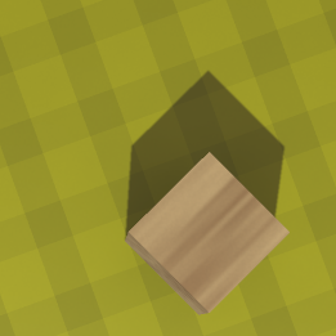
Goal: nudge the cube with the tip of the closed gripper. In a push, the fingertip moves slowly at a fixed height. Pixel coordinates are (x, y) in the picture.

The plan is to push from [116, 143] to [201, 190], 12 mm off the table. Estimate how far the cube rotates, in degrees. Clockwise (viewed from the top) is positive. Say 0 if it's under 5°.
23
